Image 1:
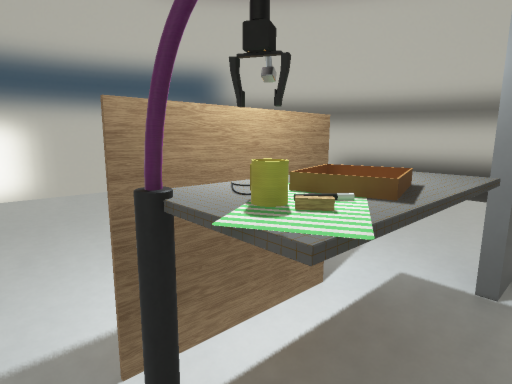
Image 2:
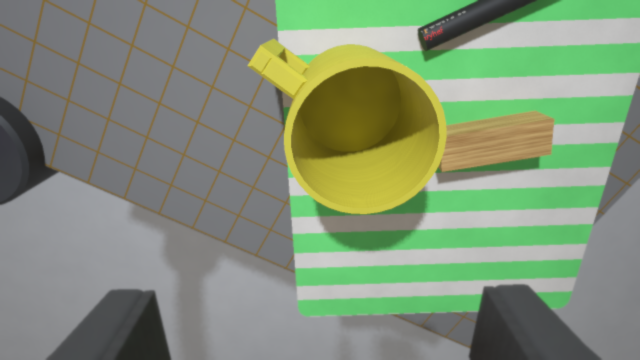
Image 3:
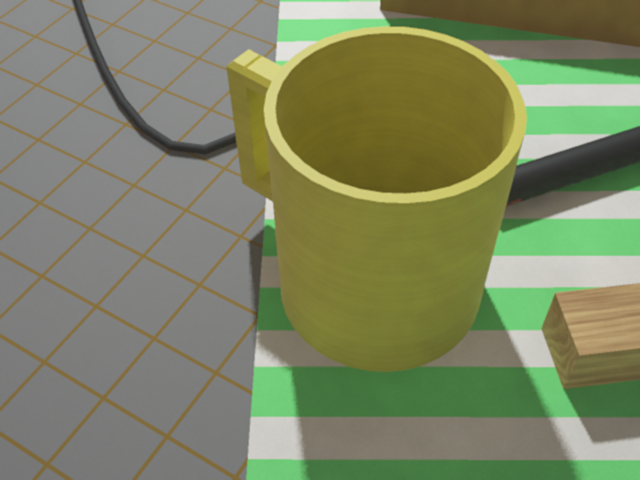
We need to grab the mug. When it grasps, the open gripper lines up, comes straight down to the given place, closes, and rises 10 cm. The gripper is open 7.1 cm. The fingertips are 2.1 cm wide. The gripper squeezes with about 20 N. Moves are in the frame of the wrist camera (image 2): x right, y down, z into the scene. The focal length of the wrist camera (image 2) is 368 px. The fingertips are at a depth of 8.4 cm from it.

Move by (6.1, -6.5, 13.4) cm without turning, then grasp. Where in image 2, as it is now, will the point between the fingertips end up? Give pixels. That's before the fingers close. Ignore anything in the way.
(423, 125)

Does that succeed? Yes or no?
Yes
